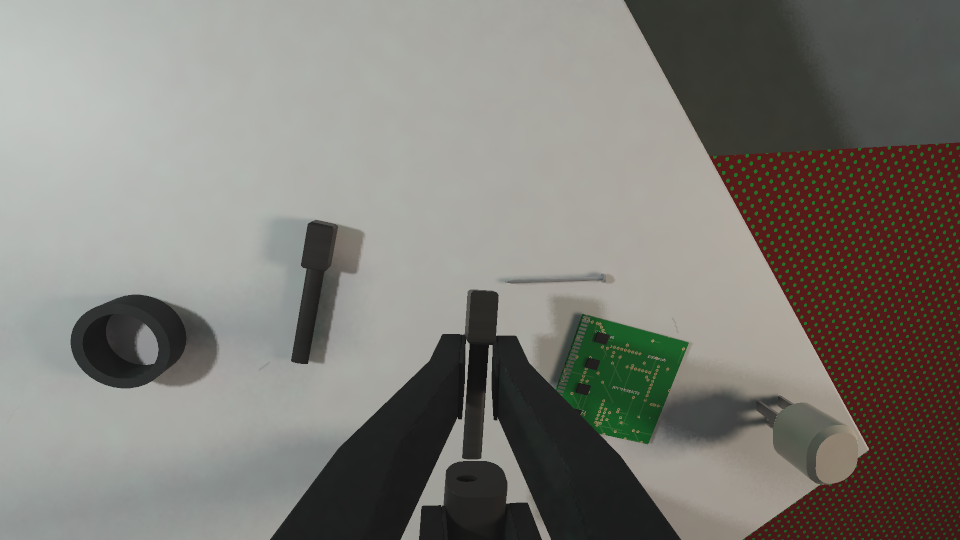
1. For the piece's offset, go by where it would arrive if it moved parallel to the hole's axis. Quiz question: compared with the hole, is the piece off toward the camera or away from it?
Toward it
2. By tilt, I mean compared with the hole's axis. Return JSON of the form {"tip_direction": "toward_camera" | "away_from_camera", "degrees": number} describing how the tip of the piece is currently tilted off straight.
{"tip_direction": "toward_camera", "degrees": 11}
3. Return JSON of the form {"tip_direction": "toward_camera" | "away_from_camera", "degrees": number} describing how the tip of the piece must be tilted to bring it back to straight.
{"tip_direction": "away_from_camera", "degrees": 11}
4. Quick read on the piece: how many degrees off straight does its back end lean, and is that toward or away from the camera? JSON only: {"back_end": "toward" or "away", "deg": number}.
{"back_end": "away", "deg": 11}
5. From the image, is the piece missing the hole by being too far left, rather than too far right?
No
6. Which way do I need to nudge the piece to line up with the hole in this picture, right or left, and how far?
Left, 1.2 mm
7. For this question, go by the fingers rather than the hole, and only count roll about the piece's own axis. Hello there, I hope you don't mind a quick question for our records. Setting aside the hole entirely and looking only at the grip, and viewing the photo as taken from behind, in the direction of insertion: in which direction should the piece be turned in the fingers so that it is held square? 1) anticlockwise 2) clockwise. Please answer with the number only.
2
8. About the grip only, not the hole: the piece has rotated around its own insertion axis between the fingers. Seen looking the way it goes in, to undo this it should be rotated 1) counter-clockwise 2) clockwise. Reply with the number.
2
